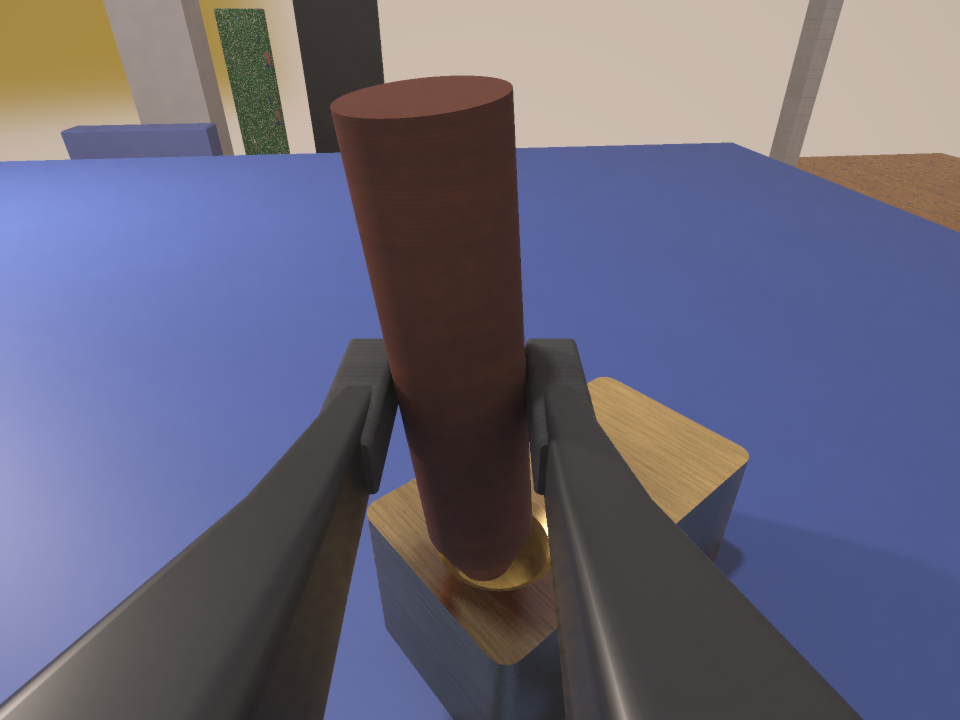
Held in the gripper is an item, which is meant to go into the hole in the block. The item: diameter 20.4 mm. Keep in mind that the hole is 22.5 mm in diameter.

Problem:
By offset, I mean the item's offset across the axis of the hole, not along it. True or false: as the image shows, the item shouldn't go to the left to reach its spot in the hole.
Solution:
True

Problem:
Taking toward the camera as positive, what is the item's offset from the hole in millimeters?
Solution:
5.5 mm

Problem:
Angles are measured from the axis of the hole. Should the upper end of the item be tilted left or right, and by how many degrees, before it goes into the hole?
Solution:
Right, 4 degrees

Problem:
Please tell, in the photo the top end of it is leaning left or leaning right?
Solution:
left

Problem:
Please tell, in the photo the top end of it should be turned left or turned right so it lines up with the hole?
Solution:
right

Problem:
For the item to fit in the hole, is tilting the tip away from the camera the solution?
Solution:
No

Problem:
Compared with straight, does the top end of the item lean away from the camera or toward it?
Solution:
toward
